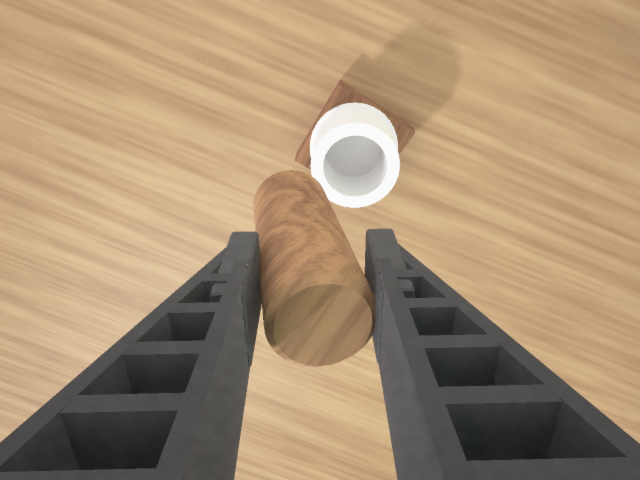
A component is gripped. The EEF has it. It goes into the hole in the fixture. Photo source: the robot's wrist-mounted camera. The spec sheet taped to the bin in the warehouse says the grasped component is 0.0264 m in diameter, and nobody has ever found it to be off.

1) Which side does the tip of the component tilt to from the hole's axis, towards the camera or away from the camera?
Away
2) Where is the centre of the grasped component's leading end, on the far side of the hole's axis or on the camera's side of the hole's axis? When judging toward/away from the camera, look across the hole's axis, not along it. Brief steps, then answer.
Tip at [289, 203], hole at [355, 167]
Gap along the axis ≈ 48.5 mm
Pushed straight in, it lands at [300, 159]
Its miss has a component of 2.7 px towards the camera
Scale that way ≈ 2.12 px/mm
Offset = 2.7 / 2.12 = 1.3 mm
Answer: Camera's side
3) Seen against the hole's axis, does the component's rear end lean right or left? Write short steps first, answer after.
Tip at [289, 203]
50 mm back along its center line: [309, 273]
If it were straight, that would be at [271, 279]
The difference has a component of 36.5 px right
At about 3.74 px/mm, that's 36.5 / 3.74 = 9.8 mm
Its rear end leans asin(9.8 / 50) = 11° that way, so its tip points left
Answer: Right
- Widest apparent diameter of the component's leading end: 62 px
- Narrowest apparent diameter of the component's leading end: 57 px
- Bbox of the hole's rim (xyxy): [323, 135, 387, 196]
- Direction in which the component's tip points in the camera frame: [-0.16, -0.44, 0.88]
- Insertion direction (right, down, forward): [0.04, -0.47, 0.88]
